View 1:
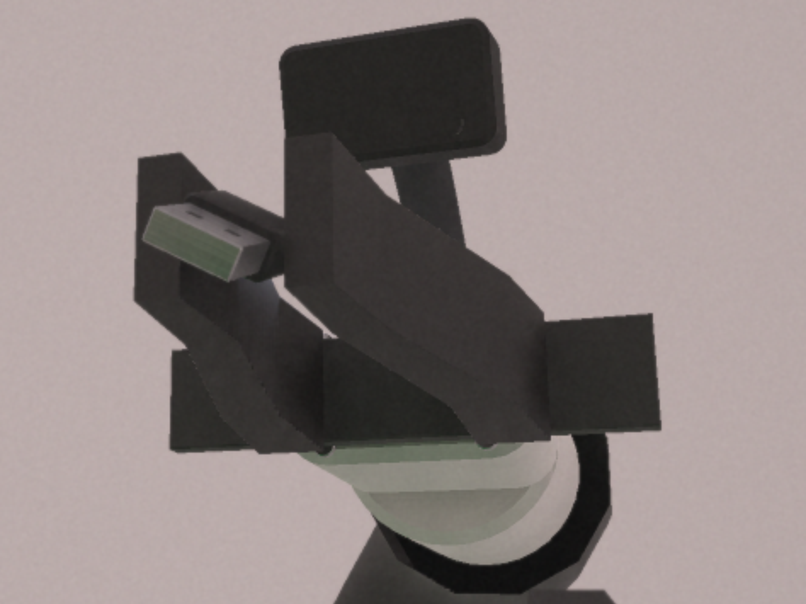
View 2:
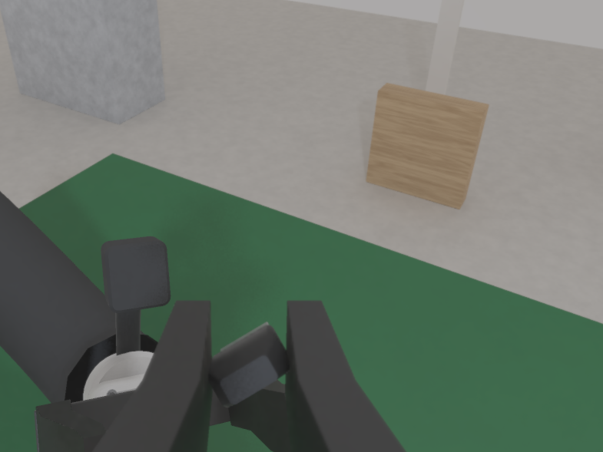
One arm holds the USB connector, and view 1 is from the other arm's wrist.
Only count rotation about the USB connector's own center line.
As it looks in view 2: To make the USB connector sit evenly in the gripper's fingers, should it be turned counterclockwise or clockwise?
clockwise

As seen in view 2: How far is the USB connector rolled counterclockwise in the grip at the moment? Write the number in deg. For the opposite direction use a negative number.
+30
